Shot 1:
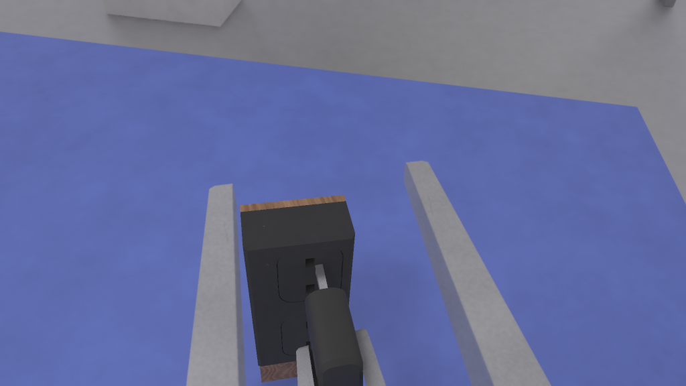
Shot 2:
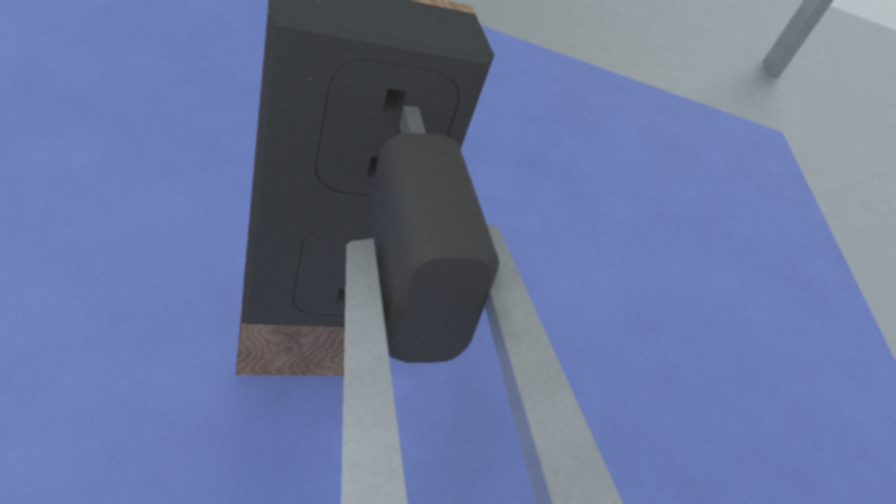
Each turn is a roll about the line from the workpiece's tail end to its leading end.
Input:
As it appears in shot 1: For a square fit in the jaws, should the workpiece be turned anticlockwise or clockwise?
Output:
anticlockwise
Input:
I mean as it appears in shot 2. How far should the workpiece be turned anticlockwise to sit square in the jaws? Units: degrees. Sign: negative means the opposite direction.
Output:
13
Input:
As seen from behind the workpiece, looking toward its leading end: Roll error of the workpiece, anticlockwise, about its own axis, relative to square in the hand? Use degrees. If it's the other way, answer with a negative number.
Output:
-13
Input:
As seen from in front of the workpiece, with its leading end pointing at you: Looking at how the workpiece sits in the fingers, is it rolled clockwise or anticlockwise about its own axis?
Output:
anticlockwise
